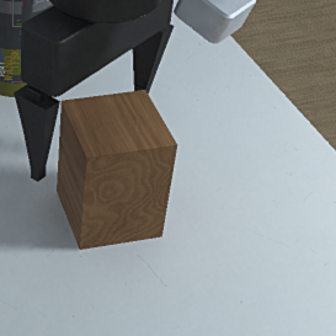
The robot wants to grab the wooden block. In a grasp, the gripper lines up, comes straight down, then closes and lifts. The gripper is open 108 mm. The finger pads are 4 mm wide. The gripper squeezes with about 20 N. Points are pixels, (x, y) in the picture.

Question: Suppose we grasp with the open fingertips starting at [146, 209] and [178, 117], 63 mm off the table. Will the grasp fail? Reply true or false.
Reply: true
